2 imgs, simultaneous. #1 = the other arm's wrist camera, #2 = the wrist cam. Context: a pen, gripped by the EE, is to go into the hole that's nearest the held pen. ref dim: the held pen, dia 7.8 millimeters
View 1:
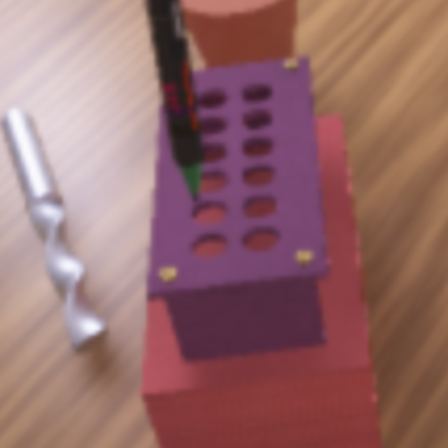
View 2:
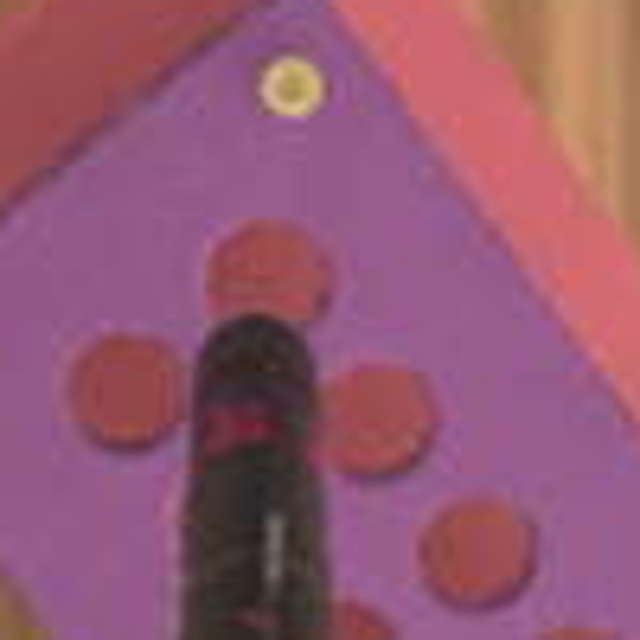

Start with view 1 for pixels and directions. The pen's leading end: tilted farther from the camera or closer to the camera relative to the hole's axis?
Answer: closer
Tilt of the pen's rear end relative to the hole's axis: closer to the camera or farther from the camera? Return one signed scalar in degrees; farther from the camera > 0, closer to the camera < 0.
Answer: 2
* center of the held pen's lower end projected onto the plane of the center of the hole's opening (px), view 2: (251, 261)
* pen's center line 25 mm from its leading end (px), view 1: (182, 115)
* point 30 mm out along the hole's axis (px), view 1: (185, 149)
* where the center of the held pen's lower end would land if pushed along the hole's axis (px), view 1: (208, 249)
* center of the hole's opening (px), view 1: (209, 245)
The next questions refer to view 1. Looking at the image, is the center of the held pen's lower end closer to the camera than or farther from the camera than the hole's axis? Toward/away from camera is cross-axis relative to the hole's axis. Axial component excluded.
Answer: closer
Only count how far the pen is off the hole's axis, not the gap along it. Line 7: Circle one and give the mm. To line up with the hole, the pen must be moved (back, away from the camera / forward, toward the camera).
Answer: Back, away from the camera, 2 mm
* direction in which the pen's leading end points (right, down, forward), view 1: [0.03, 0.74, 0.67]
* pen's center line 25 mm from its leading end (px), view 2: (256, 440)
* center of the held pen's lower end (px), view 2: (256, 310)
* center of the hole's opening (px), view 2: (265, 283)
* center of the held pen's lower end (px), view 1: (196, 203)
